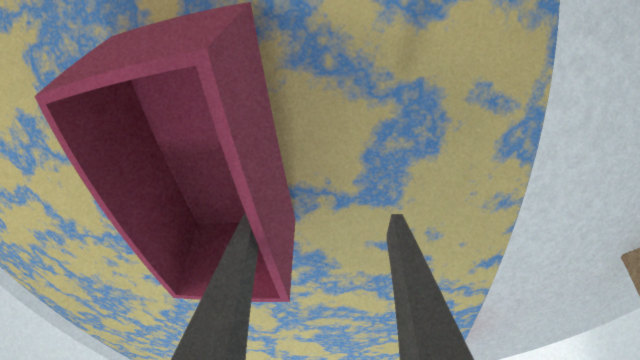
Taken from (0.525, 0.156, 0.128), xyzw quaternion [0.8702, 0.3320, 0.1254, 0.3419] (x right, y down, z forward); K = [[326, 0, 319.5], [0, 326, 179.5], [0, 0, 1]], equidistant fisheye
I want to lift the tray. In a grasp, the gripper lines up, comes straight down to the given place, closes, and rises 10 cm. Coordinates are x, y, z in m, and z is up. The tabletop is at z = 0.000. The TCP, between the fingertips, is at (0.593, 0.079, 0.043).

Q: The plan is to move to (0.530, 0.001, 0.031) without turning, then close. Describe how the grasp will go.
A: It's held firmly, and lifts cleanly.

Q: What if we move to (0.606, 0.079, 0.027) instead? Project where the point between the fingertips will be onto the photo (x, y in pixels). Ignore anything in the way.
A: (342, 208)
